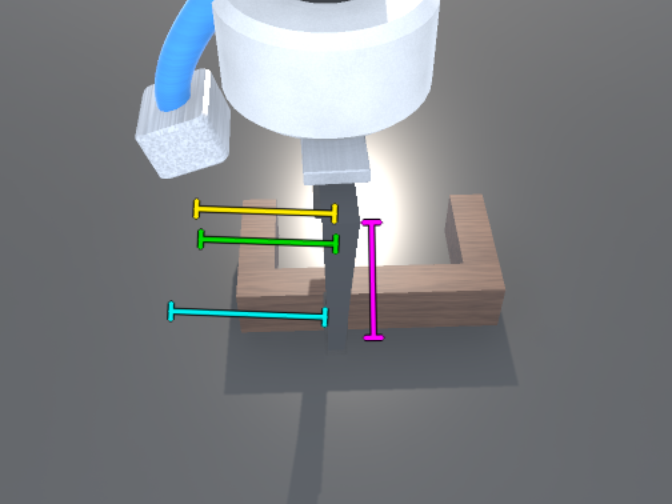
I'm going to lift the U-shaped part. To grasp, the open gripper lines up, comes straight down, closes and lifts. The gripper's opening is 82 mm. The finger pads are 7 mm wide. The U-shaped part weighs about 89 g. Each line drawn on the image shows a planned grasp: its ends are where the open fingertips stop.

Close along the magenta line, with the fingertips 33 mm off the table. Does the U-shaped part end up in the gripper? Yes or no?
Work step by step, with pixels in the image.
Open fingertips: (373, 337) and (371, 222)
Way in: clear.
Between the pads: nothing. They close 3 mm short of it.
Answer: No
